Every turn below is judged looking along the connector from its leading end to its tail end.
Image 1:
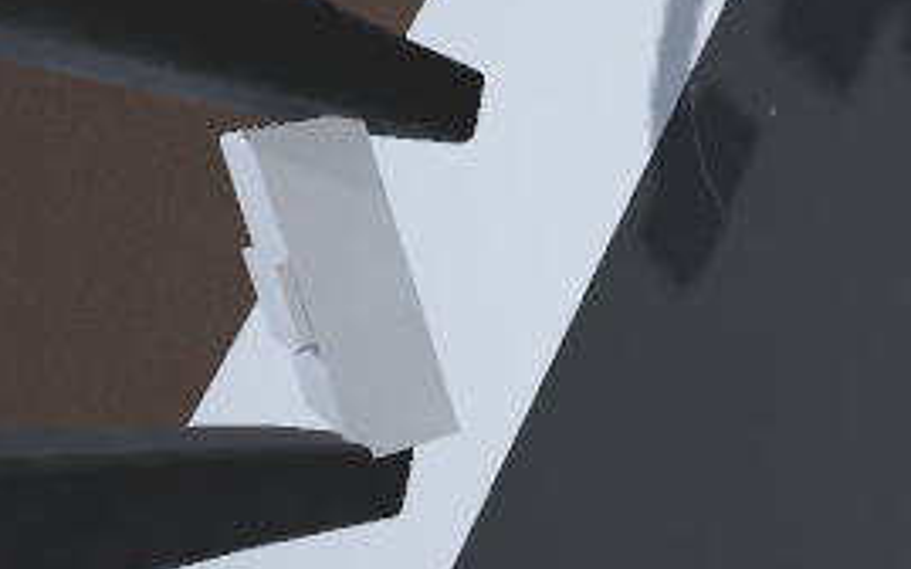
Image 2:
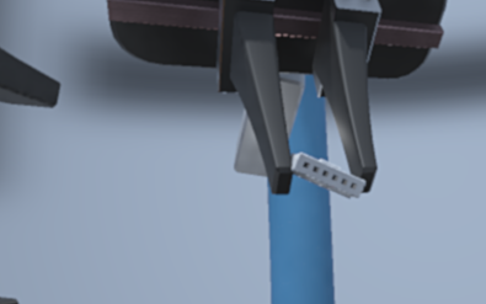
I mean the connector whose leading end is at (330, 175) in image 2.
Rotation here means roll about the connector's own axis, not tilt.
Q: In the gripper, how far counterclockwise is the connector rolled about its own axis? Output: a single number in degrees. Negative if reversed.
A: -24.2
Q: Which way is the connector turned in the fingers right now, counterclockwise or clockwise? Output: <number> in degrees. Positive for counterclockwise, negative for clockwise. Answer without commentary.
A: -24.2
